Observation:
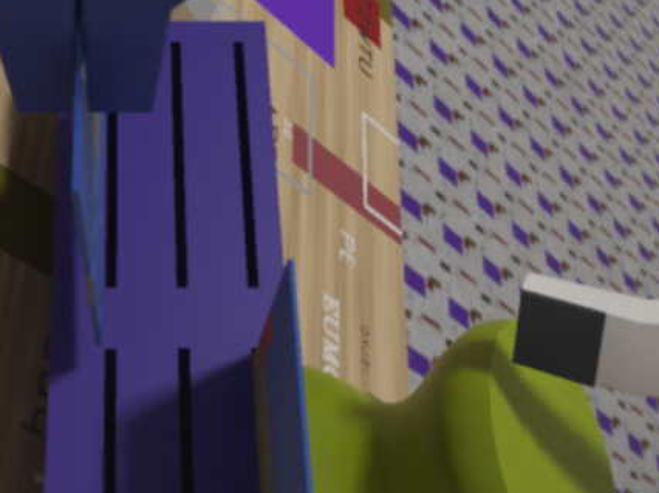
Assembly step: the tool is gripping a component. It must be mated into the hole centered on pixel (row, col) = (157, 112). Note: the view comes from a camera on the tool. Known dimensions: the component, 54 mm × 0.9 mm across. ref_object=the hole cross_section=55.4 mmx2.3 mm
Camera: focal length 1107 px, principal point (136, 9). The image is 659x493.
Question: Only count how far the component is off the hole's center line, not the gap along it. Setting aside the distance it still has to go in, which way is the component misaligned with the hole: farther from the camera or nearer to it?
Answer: Nearer

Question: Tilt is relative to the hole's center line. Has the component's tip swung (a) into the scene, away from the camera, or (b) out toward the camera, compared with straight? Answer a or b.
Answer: a

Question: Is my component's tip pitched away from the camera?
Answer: Yes.

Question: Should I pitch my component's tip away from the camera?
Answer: No.

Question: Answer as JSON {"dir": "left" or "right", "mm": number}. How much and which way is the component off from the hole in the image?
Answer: {"dir": "left", "mm": 3}
